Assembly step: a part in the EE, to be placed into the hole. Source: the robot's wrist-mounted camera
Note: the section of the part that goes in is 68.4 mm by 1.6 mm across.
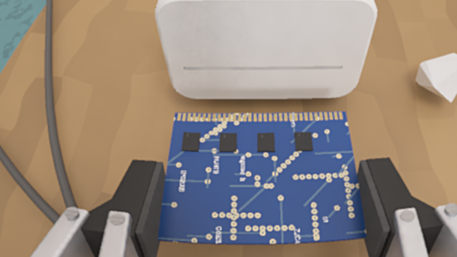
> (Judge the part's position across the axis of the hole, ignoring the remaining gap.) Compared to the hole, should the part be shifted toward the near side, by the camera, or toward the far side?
Toward the near side, 2.7 mm.
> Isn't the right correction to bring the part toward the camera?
Yes
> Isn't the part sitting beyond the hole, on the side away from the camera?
Yes
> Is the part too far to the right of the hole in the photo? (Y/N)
N
